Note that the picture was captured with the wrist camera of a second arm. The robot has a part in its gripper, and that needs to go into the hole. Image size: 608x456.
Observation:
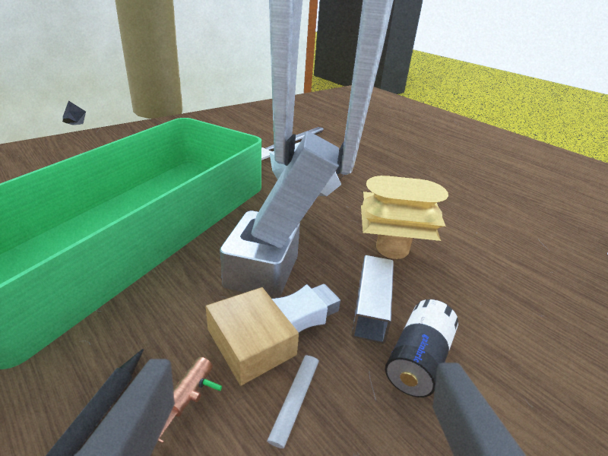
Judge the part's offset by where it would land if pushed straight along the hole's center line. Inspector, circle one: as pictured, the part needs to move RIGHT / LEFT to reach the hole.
Left
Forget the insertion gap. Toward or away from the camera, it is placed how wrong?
Too much toward the camera
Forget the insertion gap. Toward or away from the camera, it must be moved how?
Away from the camera
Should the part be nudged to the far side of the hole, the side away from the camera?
Yes
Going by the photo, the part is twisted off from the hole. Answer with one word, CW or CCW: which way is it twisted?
CCW
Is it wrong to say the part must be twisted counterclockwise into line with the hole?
Yes
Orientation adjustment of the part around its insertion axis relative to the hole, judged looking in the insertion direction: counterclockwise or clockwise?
clockwise
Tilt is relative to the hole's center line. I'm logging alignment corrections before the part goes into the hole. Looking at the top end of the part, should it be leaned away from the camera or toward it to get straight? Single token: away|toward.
away
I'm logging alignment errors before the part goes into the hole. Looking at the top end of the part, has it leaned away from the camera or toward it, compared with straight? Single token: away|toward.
toward
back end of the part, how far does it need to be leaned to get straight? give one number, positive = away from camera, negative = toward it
+8°
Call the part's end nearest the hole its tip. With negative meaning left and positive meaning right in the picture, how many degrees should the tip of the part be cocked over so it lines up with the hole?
24°
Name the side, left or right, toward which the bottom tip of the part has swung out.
left
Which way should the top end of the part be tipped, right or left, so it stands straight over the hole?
It should be tipped left.
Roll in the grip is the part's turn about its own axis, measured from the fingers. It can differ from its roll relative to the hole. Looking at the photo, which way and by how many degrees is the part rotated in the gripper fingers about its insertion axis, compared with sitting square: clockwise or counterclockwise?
counterclockwise, 10°
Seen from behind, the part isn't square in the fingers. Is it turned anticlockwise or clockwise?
anticlockwise
